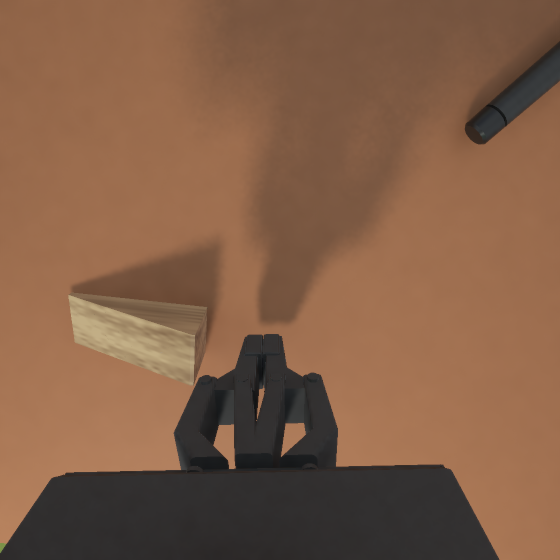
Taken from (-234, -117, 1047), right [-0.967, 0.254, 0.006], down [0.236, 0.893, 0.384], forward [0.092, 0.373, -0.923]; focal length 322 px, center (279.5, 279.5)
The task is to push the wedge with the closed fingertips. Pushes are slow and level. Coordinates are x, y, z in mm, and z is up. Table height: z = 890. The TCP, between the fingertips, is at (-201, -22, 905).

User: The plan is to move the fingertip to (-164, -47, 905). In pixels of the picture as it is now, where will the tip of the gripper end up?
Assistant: (180, 326)

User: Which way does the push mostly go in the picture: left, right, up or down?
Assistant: left

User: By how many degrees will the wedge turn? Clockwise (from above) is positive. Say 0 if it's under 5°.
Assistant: -12
